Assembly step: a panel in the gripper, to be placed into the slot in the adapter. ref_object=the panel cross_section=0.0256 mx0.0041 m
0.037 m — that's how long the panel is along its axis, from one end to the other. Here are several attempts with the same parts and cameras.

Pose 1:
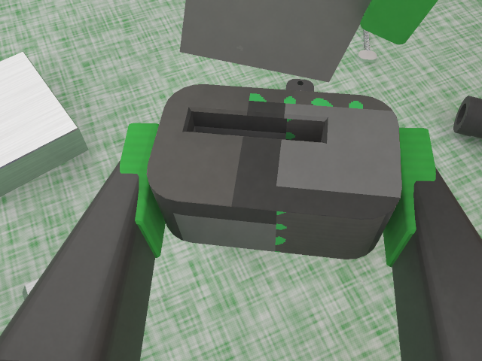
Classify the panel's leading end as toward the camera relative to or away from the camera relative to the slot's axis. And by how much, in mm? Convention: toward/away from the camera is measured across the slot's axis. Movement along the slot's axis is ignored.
away, 1.9 mm

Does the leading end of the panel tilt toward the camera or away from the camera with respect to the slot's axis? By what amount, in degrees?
away, 1°

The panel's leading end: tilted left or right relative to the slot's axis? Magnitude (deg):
left, 14°
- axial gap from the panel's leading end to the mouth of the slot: 15.1 mm

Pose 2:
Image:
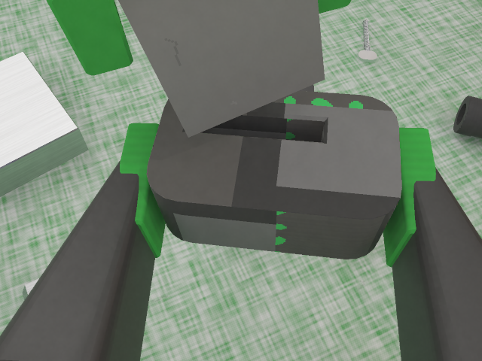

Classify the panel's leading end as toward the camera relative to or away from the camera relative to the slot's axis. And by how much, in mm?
toward, 2.4 mm

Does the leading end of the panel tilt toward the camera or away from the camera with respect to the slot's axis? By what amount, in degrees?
toward, 1°

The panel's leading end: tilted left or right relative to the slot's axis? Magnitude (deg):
right, 10°
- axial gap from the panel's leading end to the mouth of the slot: 9.5 mm

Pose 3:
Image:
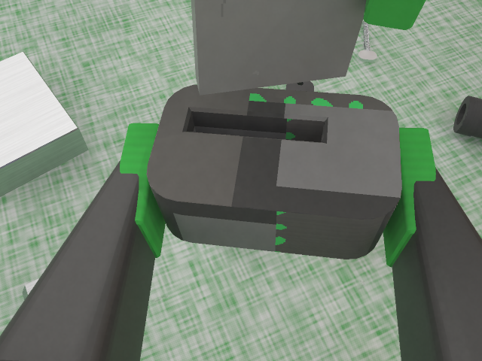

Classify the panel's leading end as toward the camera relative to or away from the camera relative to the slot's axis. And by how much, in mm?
away, 0.2 mm

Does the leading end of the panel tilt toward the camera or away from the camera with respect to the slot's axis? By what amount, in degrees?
toward, 2°

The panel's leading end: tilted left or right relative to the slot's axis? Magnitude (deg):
left, 5°
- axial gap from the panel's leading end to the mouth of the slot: 12.4 mm

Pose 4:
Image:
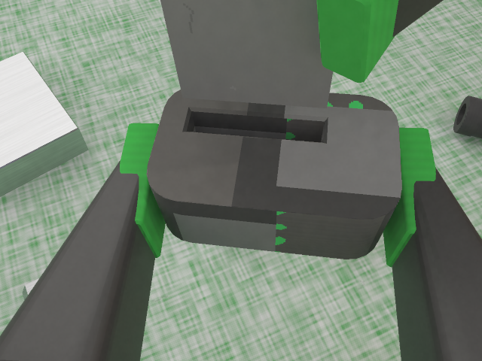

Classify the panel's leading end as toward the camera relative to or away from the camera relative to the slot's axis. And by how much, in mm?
toward, 0.2 mm

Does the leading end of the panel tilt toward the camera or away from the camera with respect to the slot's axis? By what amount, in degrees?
0°

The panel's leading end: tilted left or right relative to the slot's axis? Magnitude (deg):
0°
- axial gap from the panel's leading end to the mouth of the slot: 8.7 mm
